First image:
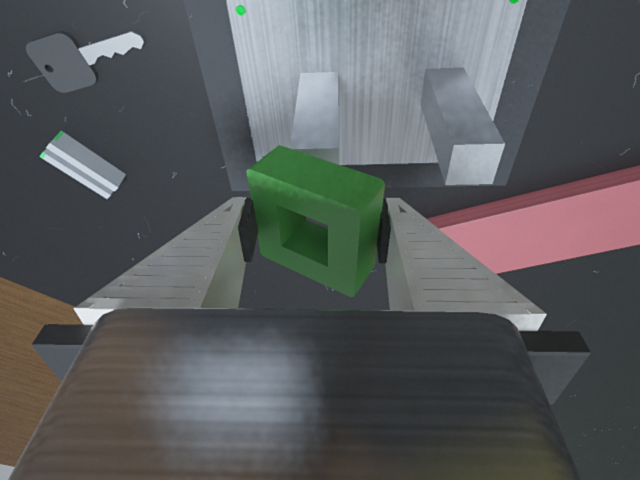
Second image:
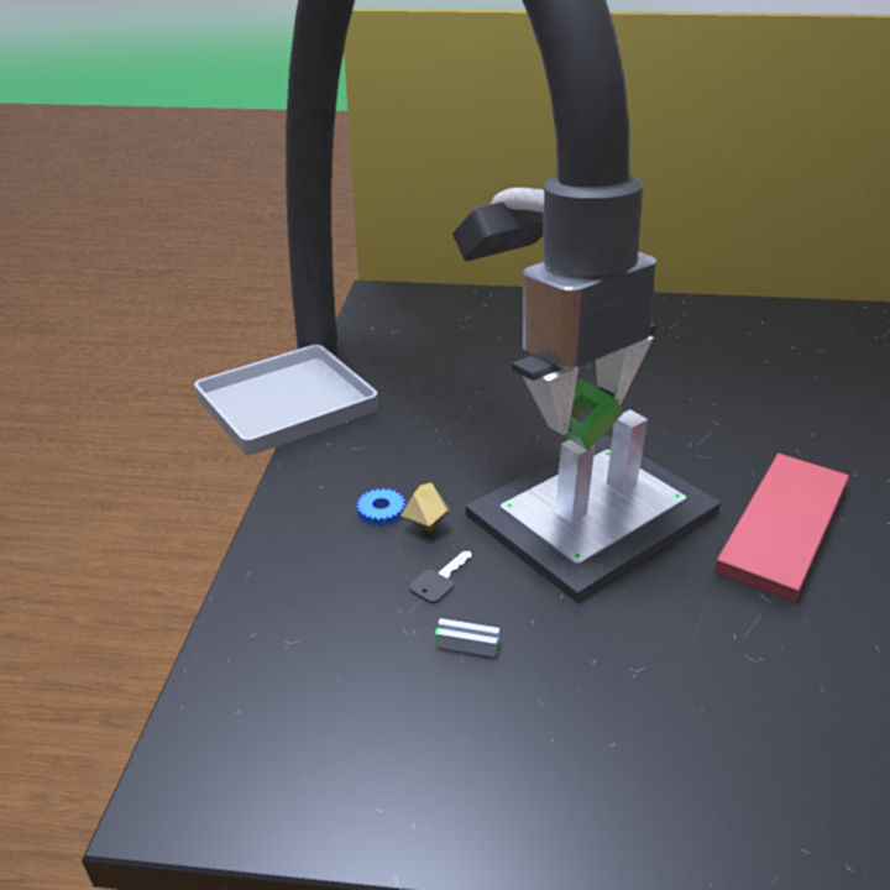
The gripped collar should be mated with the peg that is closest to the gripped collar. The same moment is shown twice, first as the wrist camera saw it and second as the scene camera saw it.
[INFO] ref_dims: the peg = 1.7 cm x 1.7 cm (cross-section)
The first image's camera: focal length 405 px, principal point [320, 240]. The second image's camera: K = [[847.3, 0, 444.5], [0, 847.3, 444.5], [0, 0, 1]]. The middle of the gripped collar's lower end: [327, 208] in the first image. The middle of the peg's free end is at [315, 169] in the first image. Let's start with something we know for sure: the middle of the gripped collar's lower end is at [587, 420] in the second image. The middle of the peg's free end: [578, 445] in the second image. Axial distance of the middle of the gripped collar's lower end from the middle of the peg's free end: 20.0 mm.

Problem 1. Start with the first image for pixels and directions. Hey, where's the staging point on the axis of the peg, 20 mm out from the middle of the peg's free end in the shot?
[313, 205]
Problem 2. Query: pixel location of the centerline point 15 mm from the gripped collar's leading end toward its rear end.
[302, 236]
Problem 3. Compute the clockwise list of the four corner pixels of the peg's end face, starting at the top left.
[289, 149], [338, 148], [339, 187], [294, 188]
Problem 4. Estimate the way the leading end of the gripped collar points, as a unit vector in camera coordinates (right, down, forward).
[0.52, -0.61, 0.60]
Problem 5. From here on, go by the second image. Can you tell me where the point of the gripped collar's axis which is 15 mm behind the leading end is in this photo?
[580, 408]
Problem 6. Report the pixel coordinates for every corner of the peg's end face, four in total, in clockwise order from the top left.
[561, 444], [578, 435], [595, 446], [578, 454]
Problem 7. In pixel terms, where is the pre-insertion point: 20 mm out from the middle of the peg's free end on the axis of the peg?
[580, 421]
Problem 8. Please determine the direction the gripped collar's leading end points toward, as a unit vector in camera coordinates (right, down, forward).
[0.41, 0.55, 0.73]
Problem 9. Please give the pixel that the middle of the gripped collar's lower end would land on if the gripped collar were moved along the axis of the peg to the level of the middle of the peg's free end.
[584, 443]
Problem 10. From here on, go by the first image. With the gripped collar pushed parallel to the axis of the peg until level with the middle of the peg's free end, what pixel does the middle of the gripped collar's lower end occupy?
[328, 172]
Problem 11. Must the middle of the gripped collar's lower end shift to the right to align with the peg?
no
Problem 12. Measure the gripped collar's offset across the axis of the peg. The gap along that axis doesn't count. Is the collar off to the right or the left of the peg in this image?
The right
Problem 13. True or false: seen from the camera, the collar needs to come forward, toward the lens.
True
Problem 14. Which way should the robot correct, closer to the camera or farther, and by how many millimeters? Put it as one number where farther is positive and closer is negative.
-1.3 mm
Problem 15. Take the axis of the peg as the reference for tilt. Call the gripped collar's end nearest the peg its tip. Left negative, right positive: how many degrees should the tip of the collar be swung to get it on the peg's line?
-30°
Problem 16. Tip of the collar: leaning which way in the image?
Right
